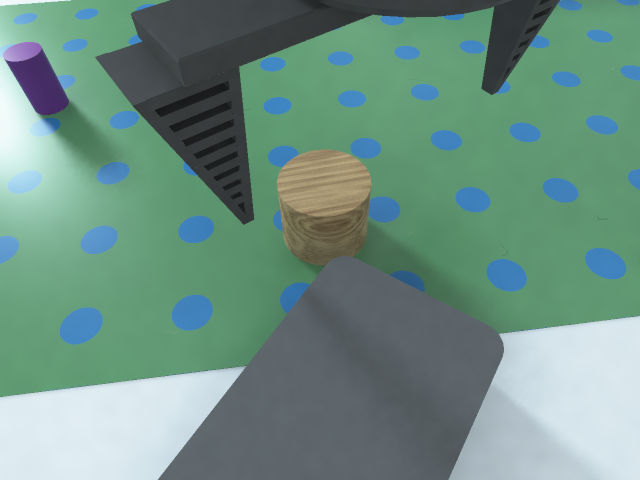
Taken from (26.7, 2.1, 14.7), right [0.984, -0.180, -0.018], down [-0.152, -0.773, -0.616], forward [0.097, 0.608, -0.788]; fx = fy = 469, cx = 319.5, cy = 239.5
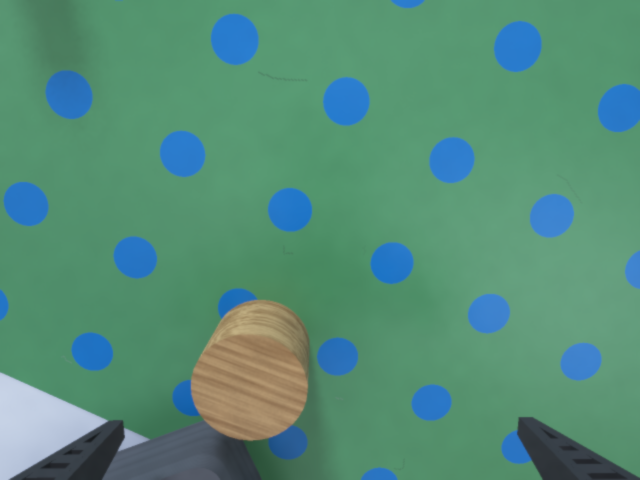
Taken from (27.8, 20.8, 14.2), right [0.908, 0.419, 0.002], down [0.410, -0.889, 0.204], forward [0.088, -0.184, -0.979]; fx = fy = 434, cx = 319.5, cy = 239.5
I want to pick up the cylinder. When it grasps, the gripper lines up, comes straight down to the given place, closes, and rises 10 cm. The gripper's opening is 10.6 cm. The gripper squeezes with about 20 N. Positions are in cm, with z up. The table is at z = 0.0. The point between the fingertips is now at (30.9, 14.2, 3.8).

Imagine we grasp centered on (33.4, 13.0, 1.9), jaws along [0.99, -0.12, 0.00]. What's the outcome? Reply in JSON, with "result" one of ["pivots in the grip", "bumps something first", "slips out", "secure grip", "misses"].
{"result": "bumps something first"}
